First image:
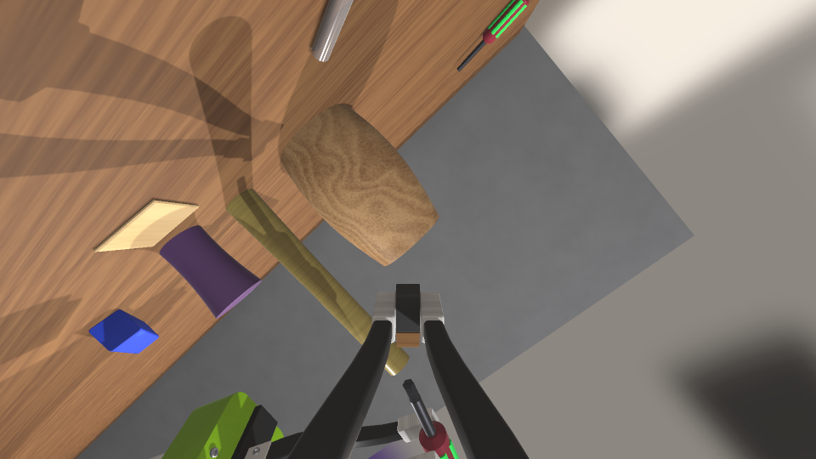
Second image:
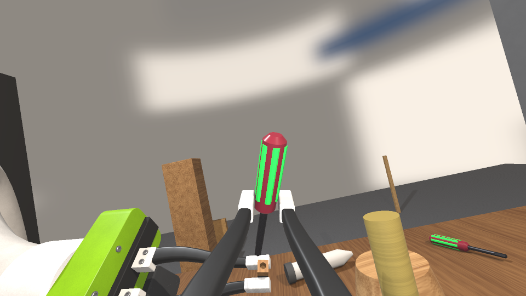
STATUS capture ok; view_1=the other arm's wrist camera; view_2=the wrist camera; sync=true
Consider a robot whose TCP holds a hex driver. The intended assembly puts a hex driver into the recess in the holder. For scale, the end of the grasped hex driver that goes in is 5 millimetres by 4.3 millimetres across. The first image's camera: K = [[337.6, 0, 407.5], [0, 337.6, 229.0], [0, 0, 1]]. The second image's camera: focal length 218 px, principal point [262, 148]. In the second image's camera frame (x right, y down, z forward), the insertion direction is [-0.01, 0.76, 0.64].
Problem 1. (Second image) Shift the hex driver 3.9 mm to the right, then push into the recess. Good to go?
No. Swing the hex driver's tail end 6° to the left and 16° nearer to the camera, pivoting on its tip. Then make that move, and guide it straight in.
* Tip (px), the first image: [407, 383]
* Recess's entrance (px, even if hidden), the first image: [407, 339]
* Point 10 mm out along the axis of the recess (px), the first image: [407, 358]
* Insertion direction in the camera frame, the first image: [0.00, -0.91, -0.42]
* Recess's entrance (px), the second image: [262, 265]
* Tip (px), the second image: [257, 253]
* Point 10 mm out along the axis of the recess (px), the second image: [263, 259]
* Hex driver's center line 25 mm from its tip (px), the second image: [261, 225]
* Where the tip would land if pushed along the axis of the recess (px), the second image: [257, 265]
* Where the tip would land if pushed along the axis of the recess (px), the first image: [407, 346]
